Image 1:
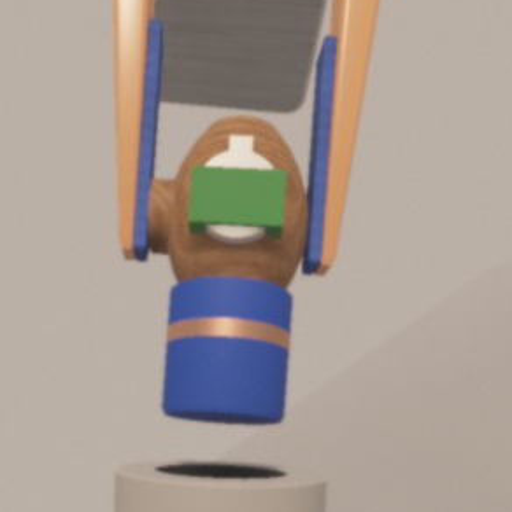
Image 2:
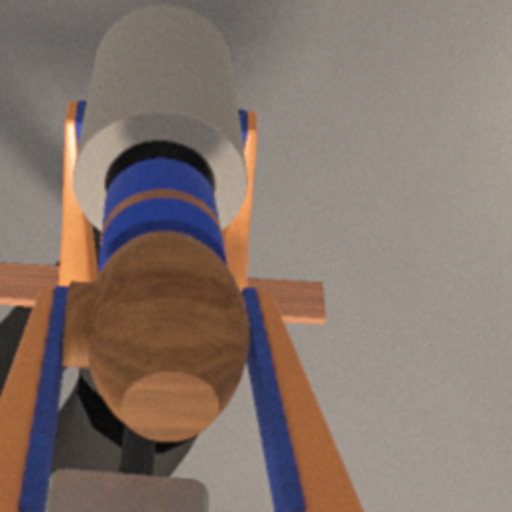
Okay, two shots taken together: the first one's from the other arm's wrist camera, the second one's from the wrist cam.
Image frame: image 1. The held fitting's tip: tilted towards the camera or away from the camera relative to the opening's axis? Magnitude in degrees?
7° towards
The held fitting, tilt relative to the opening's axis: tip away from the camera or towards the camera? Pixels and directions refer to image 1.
towards
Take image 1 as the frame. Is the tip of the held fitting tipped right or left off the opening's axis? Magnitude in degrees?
2° left
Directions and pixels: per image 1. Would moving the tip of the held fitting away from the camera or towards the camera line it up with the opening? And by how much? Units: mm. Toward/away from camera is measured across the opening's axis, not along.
2 mm towards
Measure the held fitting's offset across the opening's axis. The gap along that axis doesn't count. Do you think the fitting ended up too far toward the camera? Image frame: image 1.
No
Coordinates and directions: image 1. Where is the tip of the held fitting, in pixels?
[222, 418]
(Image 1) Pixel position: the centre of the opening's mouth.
[220, 470]
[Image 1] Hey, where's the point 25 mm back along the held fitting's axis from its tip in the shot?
[232, 280]
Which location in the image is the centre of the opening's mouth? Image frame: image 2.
[159, 186]
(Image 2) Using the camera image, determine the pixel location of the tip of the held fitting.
[159, 205]
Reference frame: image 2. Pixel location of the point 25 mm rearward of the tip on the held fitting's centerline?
[163, 284]
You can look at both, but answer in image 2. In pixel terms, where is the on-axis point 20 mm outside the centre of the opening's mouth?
[158, 250]
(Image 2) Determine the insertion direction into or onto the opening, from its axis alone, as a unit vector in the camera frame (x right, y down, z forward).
[0.03, -0.57, 0.82]
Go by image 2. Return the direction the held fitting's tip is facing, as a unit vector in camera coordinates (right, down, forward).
[-0.01, -0.47, 0.88]
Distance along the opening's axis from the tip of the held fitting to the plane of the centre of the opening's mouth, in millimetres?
9 mm
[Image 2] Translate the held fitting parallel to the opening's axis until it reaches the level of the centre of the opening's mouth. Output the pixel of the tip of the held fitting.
[160, 177]
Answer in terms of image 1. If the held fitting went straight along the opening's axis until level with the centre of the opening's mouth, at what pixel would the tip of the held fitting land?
[220, 469]
